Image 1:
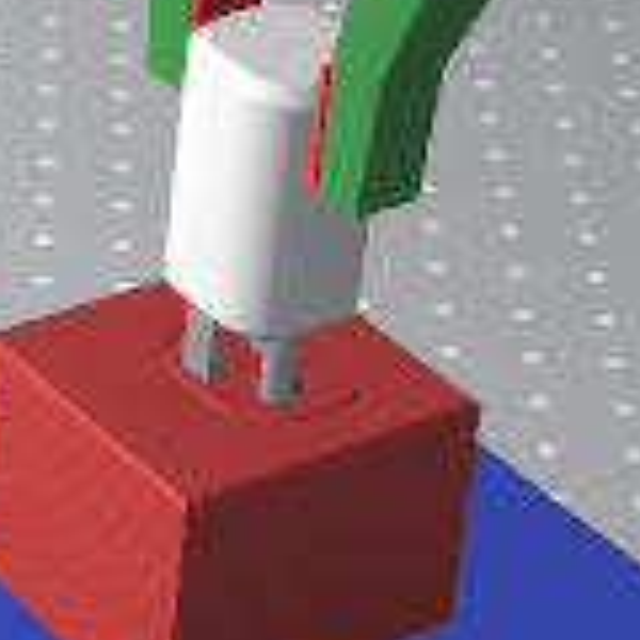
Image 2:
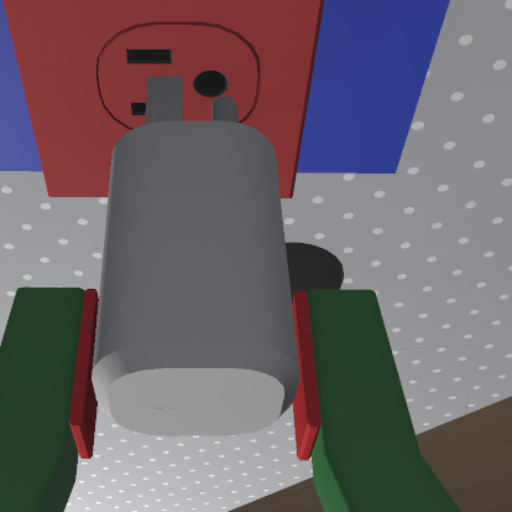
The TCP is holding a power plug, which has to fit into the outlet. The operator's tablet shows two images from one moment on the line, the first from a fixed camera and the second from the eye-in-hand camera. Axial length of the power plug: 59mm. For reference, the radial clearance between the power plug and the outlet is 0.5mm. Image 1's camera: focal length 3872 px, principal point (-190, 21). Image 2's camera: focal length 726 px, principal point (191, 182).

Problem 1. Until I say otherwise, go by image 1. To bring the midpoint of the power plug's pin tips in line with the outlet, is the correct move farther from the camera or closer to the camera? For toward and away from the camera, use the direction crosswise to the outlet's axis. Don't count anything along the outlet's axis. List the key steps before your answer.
Image 1: tip at (250, 380), outlet at (263, 365)
Image 2: tip at (193, 103), outlet at (179, 83)
Let g be the gap along the axis, d the offset away from image 1's camera, and s the offset to the right in image 1
s ≈ -1.8 mm
In image 1 it looks -2.5 mm out along the axis: 0.84 g + 0.54 d = -2.5
In image 2 it looks 3.6 mm out along the axis: 0.66 g - 0.47 d - 0.58 s = 3.6
Solving: g = 0.3 mm, d = -5.1 mm
Answer: Farther
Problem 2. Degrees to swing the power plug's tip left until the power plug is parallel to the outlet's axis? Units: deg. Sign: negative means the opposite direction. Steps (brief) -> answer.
Tip at (250, 380)
50 mm back along its center line: (283, 99)
If it were straight, that would be at (280, 97)
The difference has a component of 2.9 px right
At about 6.78 px/mm, that's 2.9 / 6.78 = 0.4 mm
Its rear end leans asin(0.4 / 50) = 0° that way
Answer: 0
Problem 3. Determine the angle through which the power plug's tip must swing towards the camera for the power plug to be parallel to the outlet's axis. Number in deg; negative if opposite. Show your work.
Tip at (250, 380)
50 mm back along its center line: (283, 99)
If it were straight, that would be at (280, 97)
The difference has a component of 1.8 px closer to the camera
At about 3.21 px/mm, that's 1.8 / 3.21 = 0.6 mm
Its rear end leans asin(0.6 / 50) = 1° that way, so its tip points farther from the camera
Answer: 1
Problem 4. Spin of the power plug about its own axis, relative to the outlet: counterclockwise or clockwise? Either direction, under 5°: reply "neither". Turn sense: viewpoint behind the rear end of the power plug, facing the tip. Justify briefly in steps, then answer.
Across its tip, its midline runs from (213, 392) to (286, 367)
Matched to the outlet, that would run from (213, 392) to (286, 367)
So it's rolled about 0°
Answer: neither
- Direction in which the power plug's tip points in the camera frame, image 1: [-0.04, 0.88, 0.48]
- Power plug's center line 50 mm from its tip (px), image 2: (195, 342)
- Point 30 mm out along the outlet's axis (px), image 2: (175, 211)
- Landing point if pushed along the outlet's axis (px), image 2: (193, 102)
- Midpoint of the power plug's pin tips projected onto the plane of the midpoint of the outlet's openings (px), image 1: (250, 381)
